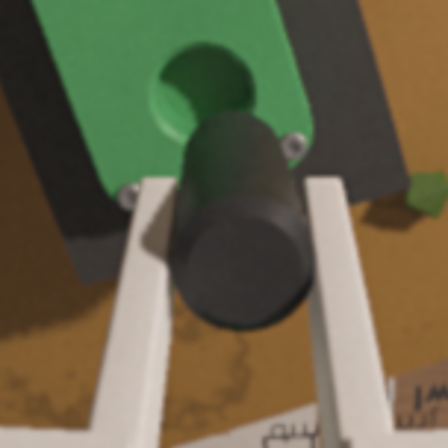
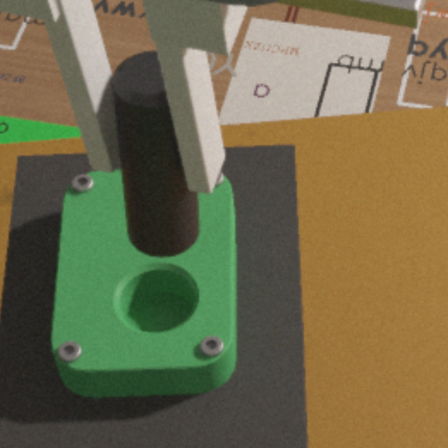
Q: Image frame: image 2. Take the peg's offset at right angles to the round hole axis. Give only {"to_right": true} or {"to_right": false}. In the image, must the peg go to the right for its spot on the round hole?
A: {"to_right": false}
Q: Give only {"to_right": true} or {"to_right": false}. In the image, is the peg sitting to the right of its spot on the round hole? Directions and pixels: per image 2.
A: {"to_right": true}
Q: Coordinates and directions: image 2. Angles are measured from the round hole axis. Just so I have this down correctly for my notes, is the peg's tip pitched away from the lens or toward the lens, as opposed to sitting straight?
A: Toward
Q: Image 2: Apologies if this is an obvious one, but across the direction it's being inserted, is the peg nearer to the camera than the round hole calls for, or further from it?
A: nearer
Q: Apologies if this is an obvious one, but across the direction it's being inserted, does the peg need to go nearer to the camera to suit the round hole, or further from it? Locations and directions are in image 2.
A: further
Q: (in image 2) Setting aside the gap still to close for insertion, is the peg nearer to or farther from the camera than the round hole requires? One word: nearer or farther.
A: nearer
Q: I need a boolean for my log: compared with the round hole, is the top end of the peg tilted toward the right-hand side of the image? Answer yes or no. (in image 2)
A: yes
